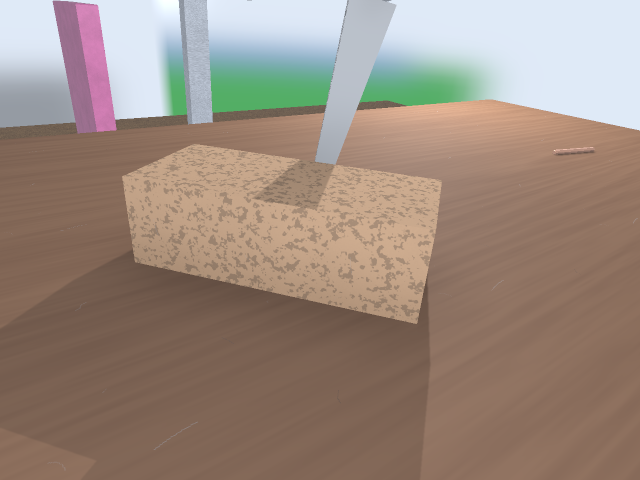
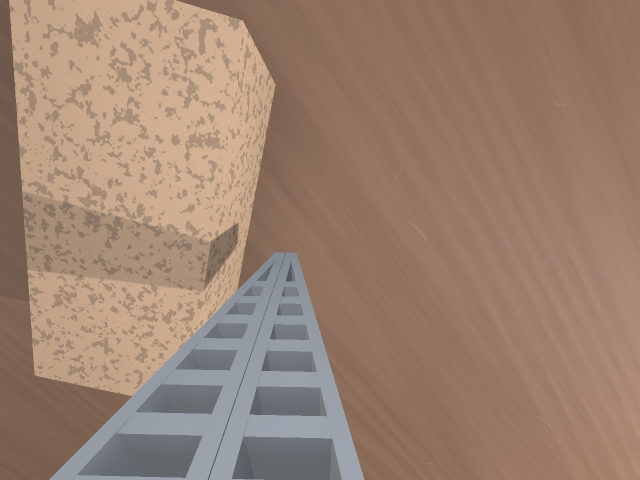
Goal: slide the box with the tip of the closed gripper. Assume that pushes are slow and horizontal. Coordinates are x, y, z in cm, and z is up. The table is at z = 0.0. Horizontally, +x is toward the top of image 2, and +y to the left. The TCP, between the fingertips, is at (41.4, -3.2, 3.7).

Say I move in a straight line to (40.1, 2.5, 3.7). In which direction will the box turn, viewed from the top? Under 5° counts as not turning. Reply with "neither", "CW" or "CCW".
CW
